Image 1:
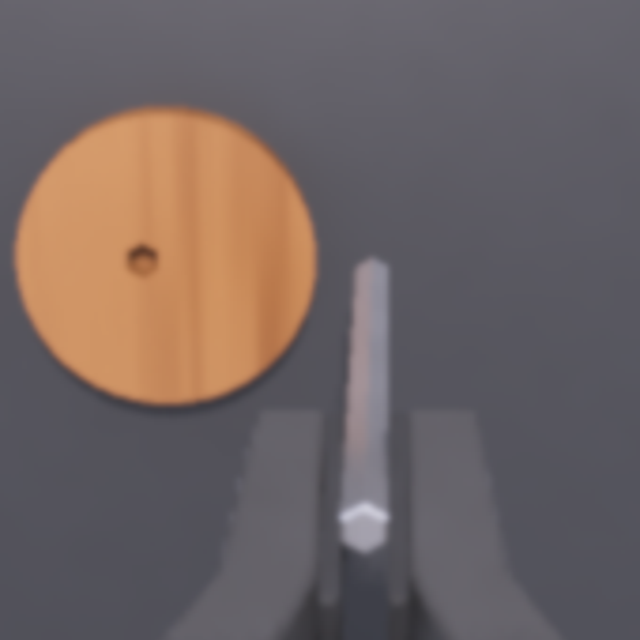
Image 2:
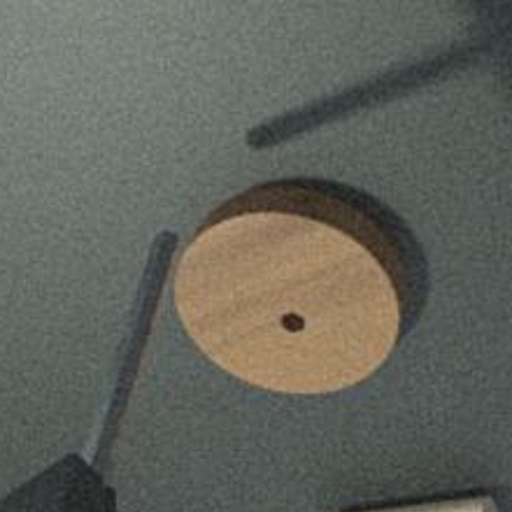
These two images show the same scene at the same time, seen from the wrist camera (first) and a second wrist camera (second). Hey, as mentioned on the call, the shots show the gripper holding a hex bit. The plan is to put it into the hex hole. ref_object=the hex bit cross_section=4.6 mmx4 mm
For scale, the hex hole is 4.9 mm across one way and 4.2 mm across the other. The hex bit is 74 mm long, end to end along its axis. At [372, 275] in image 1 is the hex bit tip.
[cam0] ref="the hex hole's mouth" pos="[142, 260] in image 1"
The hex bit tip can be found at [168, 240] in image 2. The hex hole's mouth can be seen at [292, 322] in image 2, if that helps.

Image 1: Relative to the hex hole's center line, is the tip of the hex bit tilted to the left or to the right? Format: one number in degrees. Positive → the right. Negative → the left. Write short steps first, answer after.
Tip at [372, 275]
50 mm back along its center line: [367, 422]
If it were straight, that would be at [410, 393]
The difference has a component of 42.7 px to the left
At about 10.29 px/mm, that's 42.7 / 10.29 = 4.1 mm
Its back end leans asin(4.1 / 50) = 5° that way, so its tip points to the right
So: 5
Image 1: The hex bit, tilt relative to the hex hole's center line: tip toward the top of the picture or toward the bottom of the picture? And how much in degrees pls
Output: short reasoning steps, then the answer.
Tip at [372, 275]
50 mm back along its center line: [367, 422]
If it were straight, that would be at [410, 393]
The difference has a component of 28.5 px toward the bottom of the picture
At about 9.83 px/mm, that's 28.5 / 9.83 = 2.9 mm
Its back end leans asin(2.9 / 50) = 3° that way, so its tip points toward the top of the picture
So: Up, 3°
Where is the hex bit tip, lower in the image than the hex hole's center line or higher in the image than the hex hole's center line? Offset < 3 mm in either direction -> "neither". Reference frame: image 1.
neither
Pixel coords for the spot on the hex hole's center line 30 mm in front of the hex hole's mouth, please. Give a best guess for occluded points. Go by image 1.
[126, 318]
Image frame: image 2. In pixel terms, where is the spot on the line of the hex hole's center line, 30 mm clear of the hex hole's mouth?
[249, 442]
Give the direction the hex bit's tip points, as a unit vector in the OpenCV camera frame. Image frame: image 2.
[0.23, -0.73, 0.64]
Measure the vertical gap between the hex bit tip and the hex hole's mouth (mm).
13.0 mm
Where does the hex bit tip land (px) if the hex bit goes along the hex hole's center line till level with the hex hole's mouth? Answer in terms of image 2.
[191, 194]
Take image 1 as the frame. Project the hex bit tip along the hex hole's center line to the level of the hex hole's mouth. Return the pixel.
[365, 252]
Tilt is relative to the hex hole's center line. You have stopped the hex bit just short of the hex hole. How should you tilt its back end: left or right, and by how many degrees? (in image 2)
Left, 6°
